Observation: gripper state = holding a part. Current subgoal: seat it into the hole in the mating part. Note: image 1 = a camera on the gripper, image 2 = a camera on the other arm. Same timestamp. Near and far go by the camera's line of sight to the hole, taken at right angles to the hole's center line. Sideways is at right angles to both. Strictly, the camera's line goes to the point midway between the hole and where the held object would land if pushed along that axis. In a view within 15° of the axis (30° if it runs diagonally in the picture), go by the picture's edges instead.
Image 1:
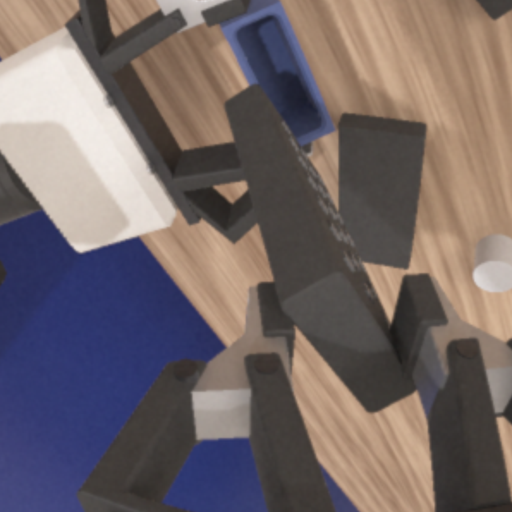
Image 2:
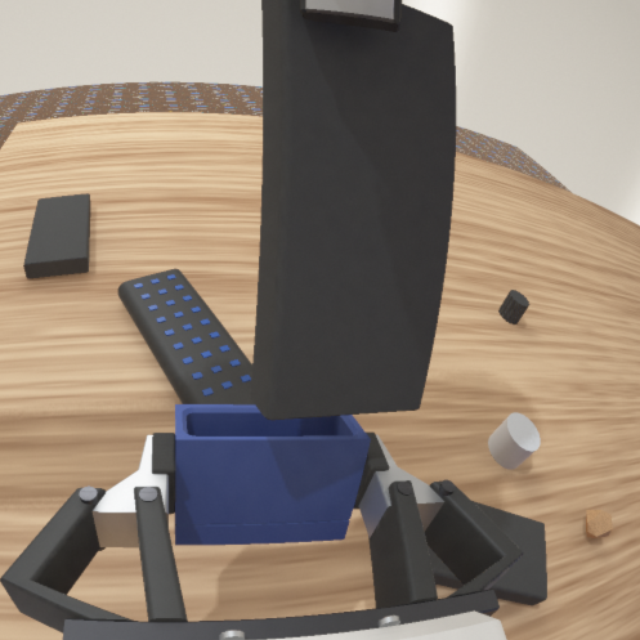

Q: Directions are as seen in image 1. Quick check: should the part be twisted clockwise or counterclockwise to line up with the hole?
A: clockwise

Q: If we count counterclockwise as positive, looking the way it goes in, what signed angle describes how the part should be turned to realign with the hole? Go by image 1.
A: -8°

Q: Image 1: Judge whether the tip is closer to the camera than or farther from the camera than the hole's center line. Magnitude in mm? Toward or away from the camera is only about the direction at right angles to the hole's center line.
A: 15.3 mm farther

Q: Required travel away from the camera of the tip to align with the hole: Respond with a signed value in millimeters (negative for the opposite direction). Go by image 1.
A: -15.3

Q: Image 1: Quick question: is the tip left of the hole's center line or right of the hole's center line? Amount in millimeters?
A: 11.9 mm left

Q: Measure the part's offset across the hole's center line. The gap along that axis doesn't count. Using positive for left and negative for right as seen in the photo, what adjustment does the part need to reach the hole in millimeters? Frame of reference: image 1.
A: -11.9 mm

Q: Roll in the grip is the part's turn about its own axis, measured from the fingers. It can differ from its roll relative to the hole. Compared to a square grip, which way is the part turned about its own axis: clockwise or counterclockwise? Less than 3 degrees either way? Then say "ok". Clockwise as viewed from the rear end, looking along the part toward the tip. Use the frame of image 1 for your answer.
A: counterclockwise
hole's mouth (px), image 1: (281, 81)
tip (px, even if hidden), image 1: (274, 142)
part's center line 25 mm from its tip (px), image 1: (288, 175)
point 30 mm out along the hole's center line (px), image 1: (300, 113)
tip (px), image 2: (339, 404)
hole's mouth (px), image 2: (270, 421)
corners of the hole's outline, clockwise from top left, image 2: (185, 408), (339, 409), (356, 433), (187, 434)
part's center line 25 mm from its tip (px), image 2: (352, 311)
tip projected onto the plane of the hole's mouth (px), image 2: (332, 440)
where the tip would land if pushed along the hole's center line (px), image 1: (269, 129)
